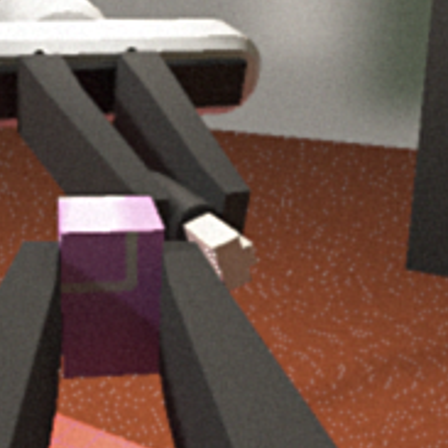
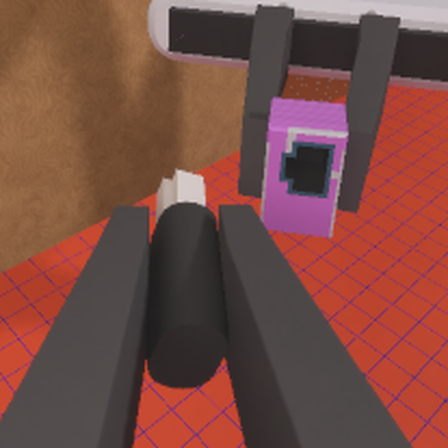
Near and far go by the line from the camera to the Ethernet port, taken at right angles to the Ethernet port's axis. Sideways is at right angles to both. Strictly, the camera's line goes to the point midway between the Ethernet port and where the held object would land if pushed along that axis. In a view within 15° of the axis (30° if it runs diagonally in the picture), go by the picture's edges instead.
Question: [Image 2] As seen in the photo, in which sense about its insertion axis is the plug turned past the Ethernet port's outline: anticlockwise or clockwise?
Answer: clockwise
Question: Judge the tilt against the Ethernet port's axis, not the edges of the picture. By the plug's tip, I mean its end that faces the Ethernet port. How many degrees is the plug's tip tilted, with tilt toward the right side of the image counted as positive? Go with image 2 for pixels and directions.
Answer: -12.5°
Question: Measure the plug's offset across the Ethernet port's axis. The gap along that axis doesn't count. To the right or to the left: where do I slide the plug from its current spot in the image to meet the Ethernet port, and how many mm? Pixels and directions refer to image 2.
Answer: To the right, 29 mm
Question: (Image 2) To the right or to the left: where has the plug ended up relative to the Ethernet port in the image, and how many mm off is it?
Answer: To the left, 29 mm
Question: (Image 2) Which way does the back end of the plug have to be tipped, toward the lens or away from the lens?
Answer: Toward the lens
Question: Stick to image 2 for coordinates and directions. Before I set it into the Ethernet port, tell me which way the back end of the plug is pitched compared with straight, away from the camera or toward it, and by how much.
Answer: Away from the camera by 2.0°
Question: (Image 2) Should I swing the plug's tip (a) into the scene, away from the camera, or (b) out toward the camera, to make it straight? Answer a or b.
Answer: a
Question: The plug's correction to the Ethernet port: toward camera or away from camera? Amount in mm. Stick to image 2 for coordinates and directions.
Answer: Toward camera, 10 mm.
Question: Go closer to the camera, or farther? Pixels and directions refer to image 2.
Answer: Closer.
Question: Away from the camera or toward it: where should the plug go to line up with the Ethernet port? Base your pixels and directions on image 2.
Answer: Toward it
